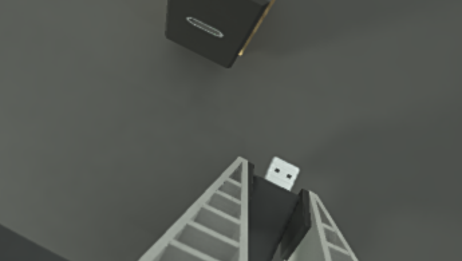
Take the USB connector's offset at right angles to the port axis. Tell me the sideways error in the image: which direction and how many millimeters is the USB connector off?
Right, 35.0 mm
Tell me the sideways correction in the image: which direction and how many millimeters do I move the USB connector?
Left, 35.0 mm
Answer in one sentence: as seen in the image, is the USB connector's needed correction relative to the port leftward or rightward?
Its needed correction is leftward.
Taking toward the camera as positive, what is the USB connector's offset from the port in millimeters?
-17.1 mm
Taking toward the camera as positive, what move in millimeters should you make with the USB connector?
17.1 mm
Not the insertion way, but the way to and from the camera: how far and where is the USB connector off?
17.1 mm too far from the camera
